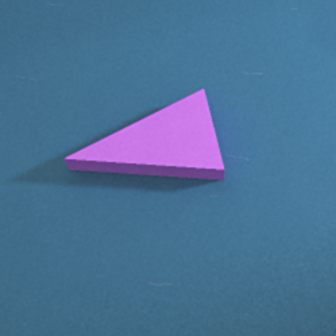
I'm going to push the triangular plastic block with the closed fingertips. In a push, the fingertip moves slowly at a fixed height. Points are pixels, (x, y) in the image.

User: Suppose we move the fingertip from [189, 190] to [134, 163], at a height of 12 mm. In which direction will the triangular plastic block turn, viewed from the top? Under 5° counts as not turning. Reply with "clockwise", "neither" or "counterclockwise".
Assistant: clockwise
